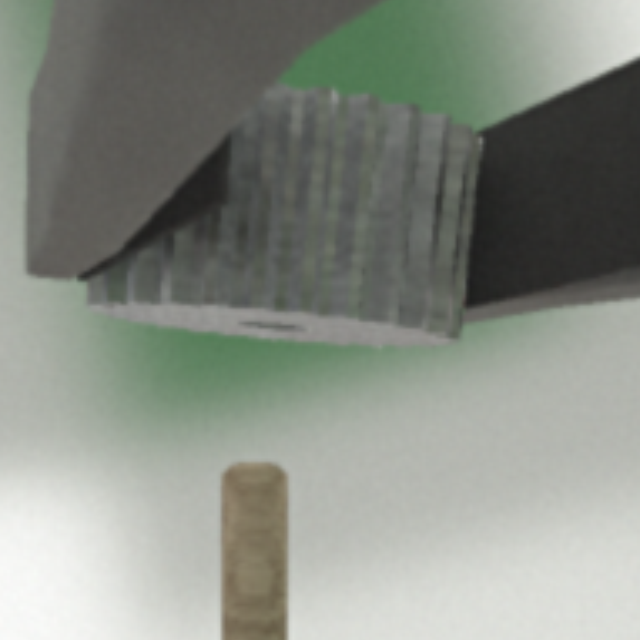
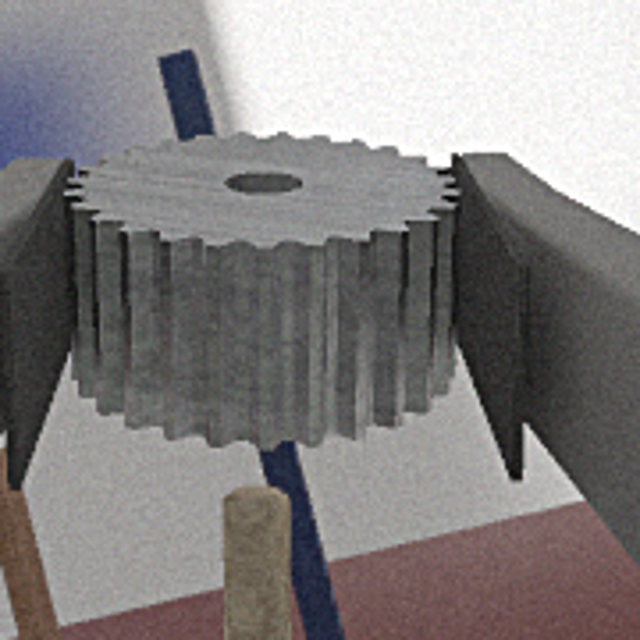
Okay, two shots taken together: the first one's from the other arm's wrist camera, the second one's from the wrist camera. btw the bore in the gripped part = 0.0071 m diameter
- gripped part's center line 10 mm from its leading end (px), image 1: (282, 218)
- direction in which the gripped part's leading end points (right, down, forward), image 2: [0.00, 0.95, 0.31]
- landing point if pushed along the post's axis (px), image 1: (273, 463)
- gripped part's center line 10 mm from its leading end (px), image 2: (263, 264)
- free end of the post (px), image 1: (254, 466)

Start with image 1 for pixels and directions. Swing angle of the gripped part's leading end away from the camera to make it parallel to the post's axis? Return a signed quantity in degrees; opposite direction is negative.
-10

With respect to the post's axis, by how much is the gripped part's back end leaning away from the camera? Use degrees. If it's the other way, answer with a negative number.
-10
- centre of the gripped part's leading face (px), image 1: (273, 326)
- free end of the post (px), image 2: (255, 492)
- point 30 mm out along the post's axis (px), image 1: (254, 158)
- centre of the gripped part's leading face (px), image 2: (263, 363)
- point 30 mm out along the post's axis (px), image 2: (250, 185)
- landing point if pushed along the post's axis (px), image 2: (265, 499)

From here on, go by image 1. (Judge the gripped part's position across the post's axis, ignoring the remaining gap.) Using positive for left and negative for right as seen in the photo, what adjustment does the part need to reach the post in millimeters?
+1.8 mm

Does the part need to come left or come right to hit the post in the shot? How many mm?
Left, 1.8 mm

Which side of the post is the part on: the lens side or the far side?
the lens side

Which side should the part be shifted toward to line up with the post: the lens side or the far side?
the far side

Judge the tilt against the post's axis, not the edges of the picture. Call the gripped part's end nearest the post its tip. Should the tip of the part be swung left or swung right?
It should be swung right.

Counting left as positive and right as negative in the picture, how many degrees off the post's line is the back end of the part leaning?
-5°

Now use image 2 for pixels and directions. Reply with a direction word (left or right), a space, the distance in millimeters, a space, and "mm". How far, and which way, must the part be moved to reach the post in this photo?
left 1.0 mm

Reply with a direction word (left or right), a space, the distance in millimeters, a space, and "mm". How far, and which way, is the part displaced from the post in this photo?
right 1.0 mm

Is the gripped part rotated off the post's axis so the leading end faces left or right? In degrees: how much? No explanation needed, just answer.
1 degree left
